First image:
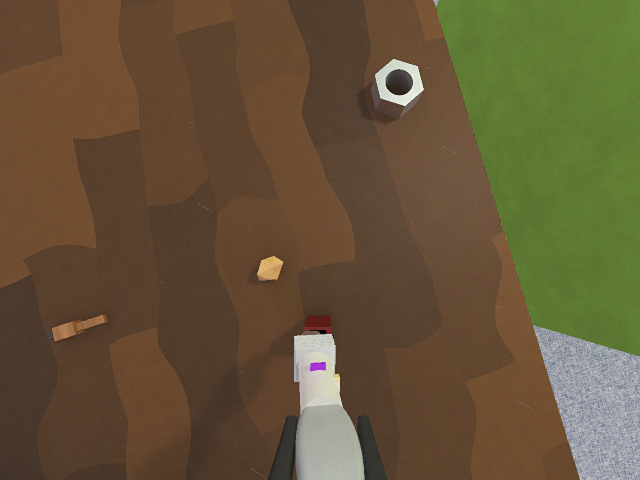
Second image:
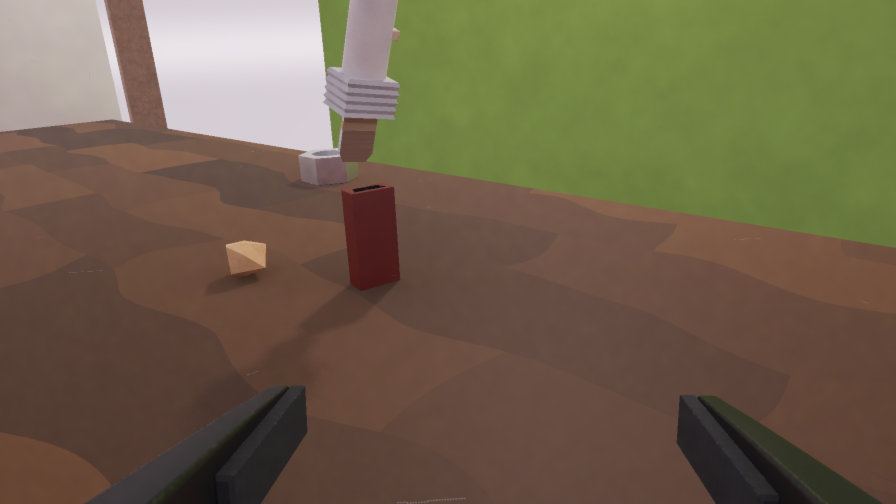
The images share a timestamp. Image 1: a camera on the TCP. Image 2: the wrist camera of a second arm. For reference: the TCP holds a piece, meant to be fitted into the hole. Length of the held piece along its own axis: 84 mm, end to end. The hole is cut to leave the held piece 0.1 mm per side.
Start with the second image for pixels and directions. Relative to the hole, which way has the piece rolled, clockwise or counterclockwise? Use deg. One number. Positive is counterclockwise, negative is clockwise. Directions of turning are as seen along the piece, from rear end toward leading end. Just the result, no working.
0
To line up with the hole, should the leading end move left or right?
Right
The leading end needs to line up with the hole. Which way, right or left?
Right
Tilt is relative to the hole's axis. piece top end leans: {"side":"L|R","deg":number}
{"side":"R","deg":12}
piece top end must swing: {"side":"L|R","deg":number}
{"side":"L","deg":12}
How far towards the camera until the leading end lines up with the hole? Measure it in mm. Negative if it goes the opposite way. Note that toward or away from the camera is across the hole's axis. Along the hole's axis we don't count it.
1.0
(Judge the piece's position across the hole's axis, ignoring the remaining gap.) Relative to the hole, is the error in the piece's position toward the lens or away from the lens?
Away from the lens
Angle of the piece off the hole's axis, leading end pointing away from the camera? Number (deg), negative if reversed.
8
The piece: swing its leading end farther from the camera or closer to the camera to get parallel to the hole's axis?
Closer
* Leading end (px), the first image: (310, 333)
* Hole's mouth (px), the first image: (317, 334)
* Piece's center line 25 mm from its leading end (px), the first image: (314, 359)
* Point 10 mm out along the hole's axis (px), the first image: (317, 338)
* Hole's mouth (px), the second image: (367, 188)
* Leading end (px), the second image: (352, 160)
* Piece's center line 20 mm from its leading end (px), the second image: (360, 102)
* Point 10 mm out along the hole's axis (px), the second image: (365, 159)
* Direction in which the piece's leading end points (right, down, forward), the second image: [-0.20, 0.88, 0.43]
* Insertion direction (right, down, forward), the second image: [0.03, 0.94, 0.34]
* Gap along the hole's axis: 9.8 mm
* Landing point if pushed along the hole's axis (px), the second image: (354, 188)
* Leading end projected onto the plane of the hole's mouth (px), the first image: (311, 329)
